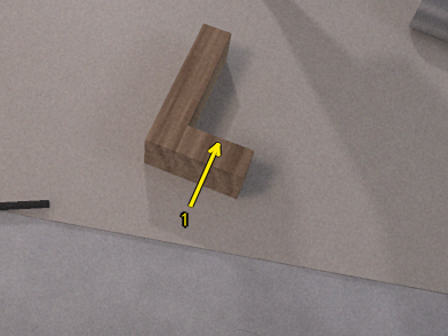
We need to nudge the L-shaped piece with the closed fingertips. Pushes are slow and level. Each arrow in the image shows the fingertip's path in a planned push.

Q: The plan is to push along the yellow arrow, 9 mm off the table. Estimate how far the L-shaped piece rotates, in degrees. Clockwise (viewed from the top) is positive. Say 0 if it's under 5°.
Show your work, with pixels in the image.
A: The push goes from (190, 205) to (217, 144).
In the image, it goes mostly up.
The center of mass is at (195, 116). Projected to the push's height, it's at (194, 121).
The push's line passes right of the center of mass.
Pushing up, right of the center of mass, turns it counterclockwise.
Answer: -25
